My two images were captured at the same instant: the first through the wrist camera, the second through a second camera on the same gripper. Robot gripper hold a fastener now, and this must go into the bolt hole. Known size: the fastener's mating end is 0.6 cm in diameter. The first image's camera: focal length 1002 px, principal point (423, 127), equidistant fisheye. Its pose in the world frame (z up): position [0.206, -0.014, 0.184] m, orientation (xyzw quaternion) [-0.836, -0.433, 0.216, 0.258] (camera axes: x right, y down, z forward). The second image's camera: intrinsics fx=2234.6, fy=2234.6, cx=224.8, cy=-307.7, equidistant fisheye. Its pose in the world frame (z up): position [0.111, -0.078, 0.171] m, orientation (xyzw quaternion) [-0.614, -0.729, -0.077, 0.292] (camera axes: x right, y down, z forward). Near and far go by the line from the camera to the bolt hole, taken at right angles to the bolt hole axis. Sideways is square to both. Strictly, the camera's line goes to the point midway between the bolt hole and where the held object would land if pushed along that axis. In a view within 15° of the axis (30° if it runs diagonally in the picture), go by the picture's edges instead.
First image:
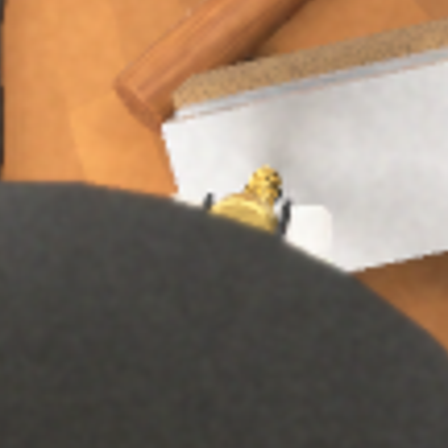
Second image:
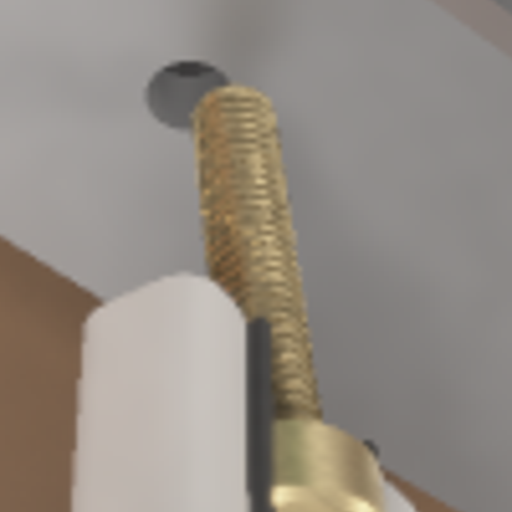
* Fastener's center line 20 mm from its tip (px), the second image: (257, 304)
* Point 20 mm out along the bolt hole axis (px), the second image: (189, 283)
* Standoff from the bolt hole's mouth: 4.3 mm
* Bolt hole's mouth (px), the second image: (189, 96)
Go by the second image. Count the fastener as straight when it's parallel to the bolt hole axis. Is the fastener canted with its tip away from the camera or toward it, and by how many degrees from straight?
Tip away from the camera, 2°
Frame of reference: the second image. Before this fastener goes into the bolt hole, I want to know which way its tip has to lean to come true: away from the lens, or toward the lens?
Toward the lens
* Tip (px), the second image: (233, 117)
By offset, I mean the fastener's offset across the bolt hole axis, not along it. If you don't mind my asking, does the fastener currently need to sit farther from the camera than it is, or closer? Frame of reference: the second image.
farther
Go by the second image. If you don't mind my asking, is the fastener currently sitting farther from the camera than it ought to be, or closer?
closer
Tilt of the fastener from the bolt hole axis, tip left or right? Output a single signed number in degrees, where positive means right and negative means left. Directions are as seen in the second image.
-3
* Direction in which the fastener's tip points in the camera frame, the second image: [-0.07, -0.42, 0.90]
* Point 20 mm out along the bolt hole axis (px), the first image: (253, 223)
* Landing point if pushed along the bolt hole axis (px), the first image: (268, 175)
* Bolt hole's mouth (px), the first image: (265, 192)
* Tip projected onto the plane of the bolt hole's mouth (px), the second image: (232, 80)
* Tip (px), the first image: (266, 181)
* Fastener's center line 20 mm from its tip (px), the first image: (254, 204)
